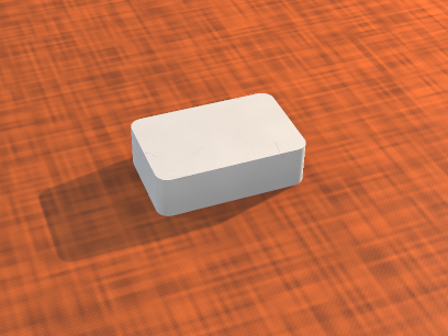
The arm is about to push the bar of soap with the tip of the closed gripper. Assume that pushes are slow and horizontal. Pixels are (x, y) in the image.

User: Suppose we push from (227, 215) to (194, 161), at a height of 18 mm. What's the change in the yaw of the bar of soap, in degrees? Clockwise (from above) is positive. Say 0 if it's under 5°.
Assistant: 19
